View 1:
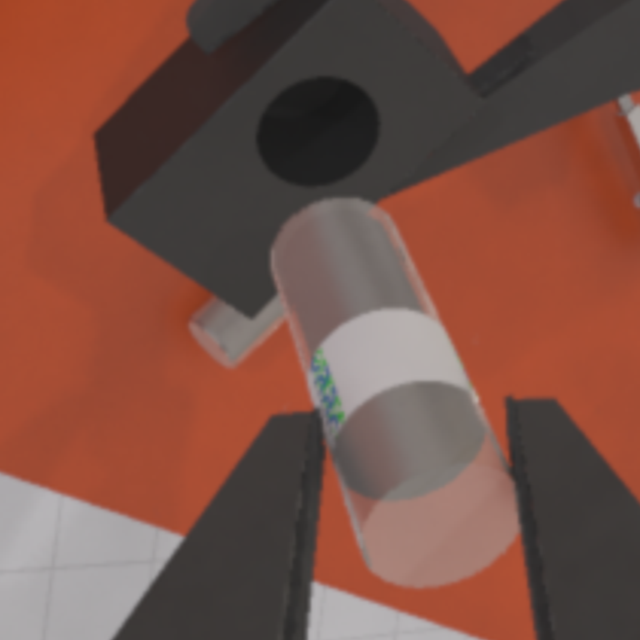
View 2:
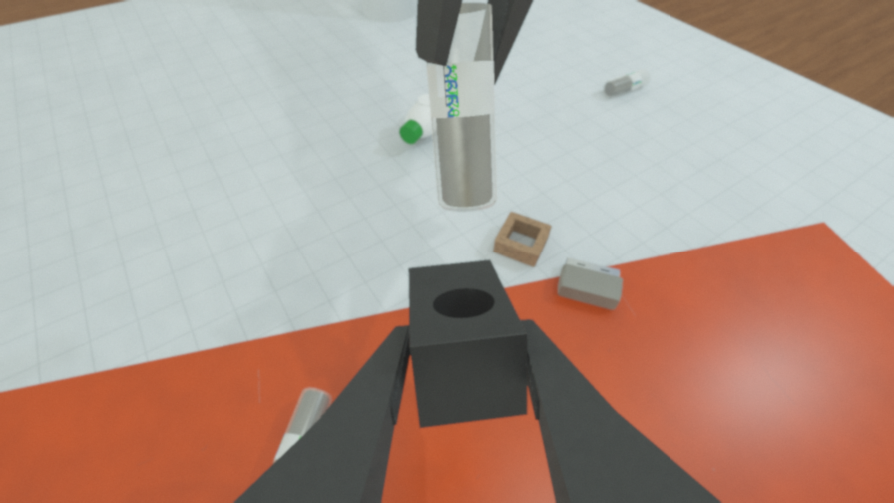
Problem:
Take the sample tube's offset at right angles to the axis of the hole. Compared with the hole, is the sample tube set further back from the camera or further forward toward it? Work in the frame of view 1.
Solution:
Further forward

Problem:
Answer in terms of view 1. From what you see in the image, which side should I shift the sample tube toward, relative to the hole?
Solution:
The right

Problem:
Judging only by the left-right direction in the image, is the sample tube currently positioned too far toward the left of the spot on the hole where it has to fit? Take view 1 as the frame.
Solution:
Yes

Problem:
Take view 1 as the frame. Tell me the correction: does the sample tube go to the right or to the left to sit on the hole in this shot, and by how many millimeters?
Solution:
To the right, 4 millimeters
